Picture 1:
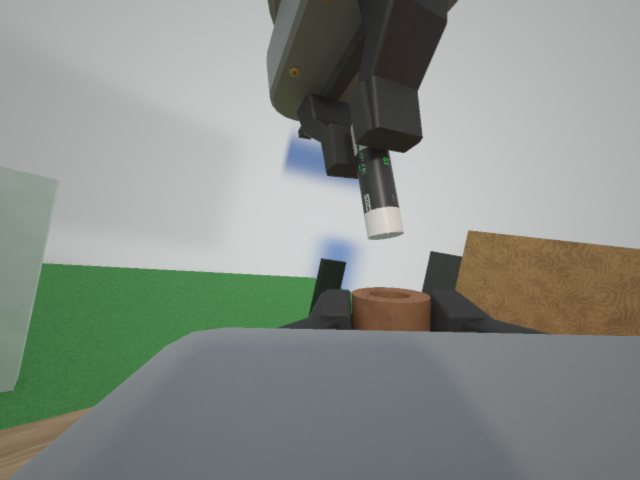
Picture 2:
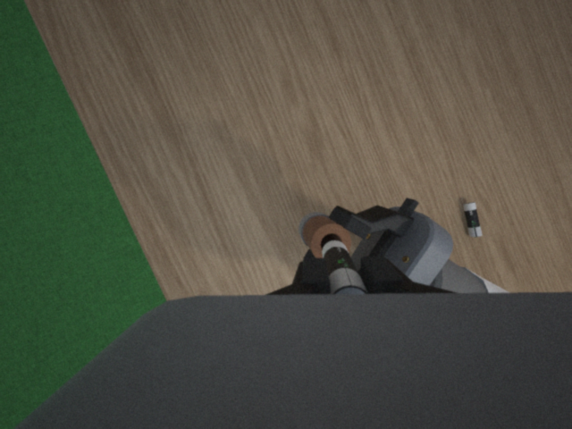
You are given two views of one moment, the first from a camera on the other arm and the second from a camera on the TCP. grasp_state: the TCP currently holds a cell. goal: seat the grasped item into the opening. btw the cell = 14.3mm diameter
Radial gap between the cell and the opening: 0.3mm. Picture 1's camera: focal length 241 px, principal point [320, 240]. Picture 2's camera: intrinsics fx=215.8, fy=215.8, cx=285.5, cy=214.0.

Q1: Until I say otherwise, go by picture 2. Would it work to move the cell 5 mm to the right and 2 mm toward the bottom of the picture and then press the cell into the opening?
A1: No. Tilt the cell's back end 11° to the right and 3° toward the top of the picture, pivoting on its tip. Then make that move, and push it straight in.

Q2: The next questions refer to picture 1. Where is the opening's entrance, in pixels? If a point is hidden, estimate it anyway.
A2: [389, 293]

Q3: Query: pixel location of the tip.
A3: [385, 236]

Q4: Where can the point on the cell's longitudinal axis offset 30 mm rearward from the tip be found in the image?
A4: [373, 167]

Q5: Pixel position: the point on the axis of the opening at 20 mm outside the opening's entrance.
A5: [389, 241]

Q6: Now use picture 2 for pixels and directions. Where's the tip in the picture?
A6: [334, 252]

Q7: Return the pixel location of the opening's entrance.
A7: [331, 244]

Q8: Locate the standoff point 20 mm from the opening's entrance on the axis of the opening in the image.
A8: [341, 253]

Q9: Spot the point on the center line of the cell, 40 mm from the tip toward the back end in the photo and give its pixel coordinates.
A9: [345, 288]

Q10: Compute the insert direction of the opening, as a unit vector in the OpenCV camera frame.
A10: [-0.09, -0.15, 0.98]

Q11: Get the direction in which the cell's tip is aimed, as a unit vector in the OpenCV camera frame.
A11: [0.10, -0.20, 0.97]

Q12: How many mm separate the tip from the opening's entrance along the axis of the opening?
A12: 22 mm

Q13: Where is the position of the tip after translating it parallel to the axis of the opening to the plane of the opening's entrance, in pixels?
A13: [324, 241]

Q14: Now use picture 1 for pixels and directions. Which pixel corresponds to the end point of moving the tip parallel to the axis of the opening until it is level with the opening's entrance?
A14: [385, 291]
